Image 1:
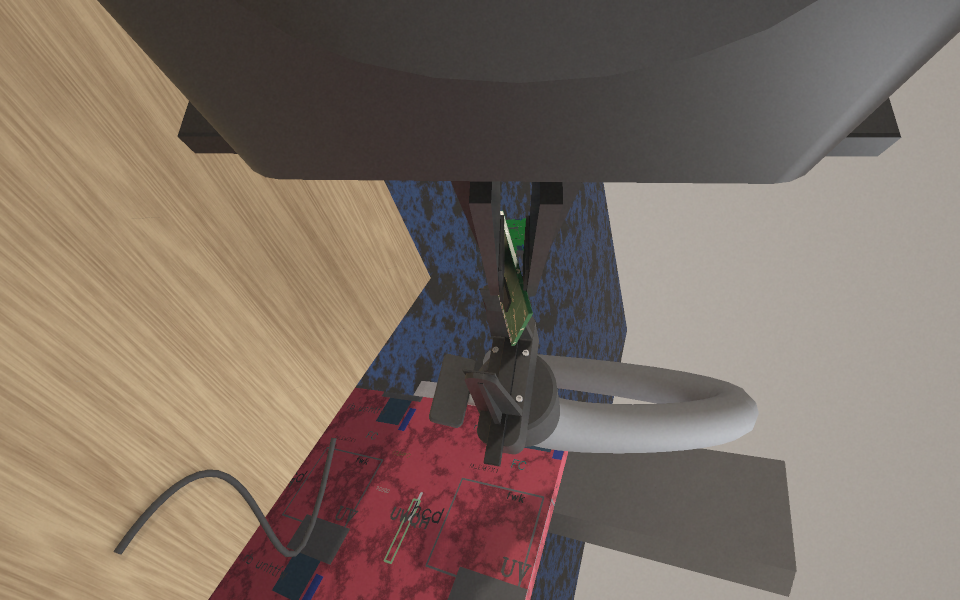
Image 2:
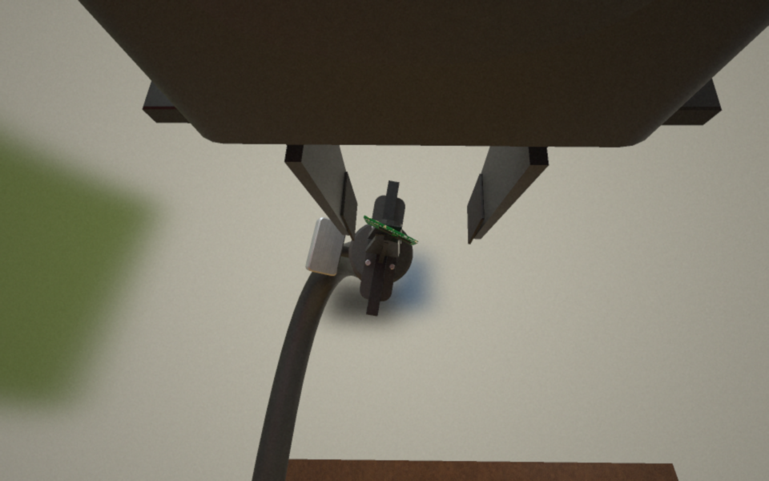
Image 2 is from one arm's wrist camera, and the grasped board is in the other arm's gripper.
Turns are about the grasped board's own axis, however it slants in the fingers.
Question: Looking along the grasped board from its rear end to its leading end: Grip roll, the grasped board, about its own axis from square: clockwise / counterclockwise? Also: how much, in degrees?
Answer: 16 degrees counterclockwise

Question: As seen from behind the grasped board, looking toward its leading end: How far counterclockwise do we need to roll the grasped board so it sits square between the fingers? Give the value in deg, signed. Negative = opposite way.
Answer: -16
